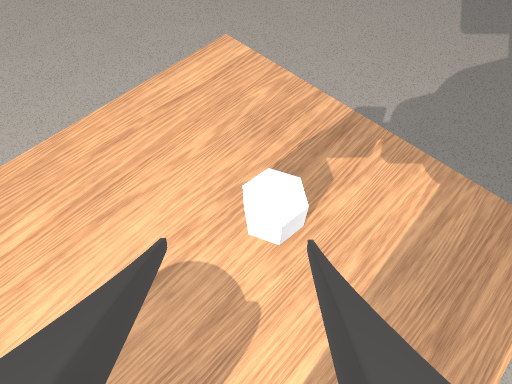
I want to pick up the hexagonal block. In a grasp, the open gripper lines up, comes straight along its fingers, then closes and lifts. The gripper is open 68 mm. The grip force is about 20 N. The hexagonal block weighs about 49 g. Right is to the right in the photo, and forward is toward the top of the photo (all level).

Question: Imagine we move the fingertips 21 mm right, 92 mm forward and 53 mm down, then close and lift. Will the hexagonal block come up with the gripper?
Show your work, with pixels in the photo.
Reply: Open fingertips: (226, 159) and (315, 159)
Their height above the table: 37 mm
Way in: clear.
Between the pads: nothing. They close 4 mm to the side of it.
Answer: No

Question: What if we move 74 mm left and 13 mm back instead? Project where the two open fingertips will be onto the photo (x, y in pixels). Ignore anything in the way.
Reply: (4, 270) and (150, 271)

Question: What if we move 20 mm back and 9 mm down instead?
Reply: (165, 290) and (308, 292)
